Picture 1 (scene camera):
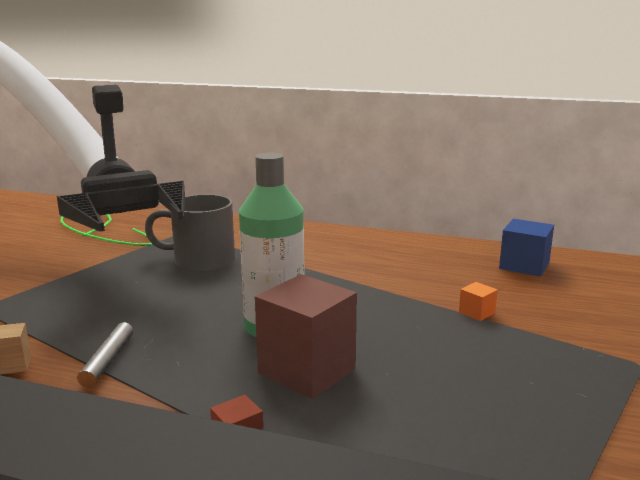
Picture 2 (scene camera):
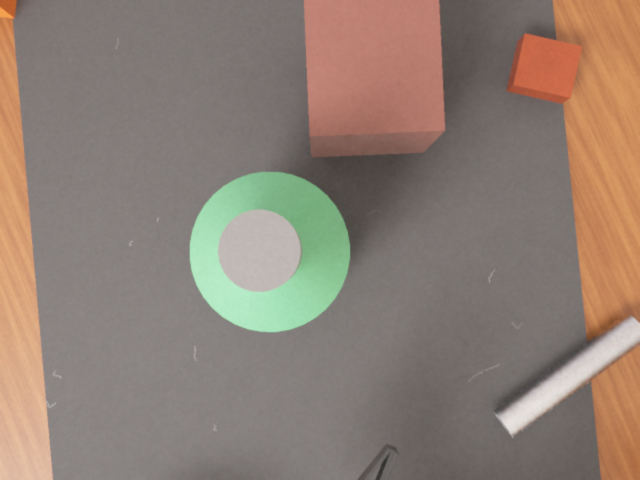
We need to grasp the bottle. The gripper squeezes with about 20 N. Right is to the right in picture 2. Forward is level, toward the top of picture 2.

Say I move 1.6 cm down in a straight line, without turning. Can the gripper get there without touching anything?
Yes.
